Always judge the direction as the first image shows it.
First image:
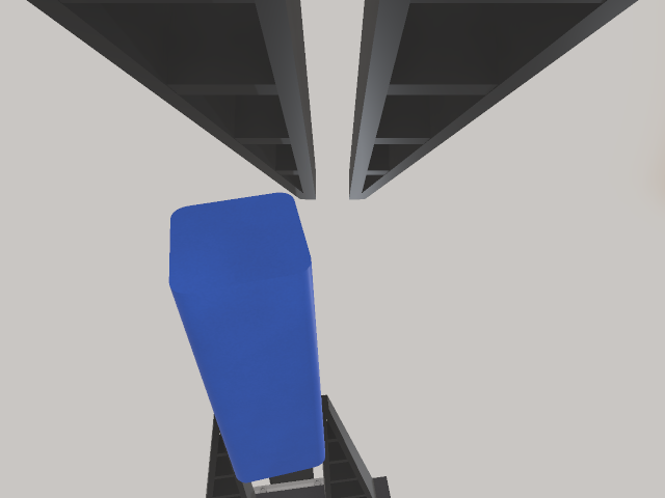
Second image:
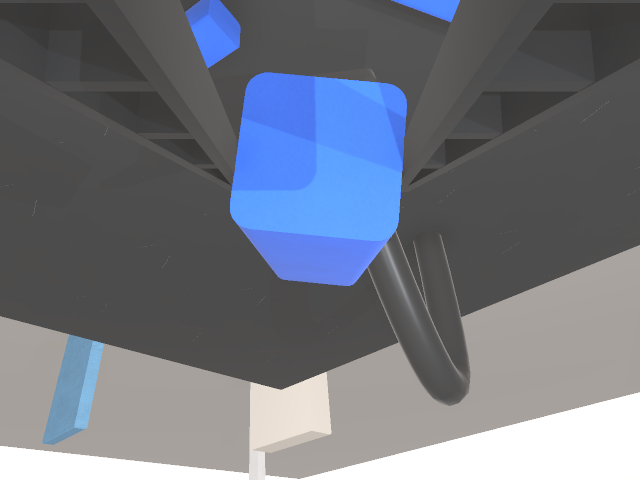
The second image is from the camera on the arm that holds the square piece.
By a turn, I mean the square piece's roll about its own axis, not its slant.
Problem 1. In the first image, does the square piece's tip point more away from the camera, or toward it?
toward
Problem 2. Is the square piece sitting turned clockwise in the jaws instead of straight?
no
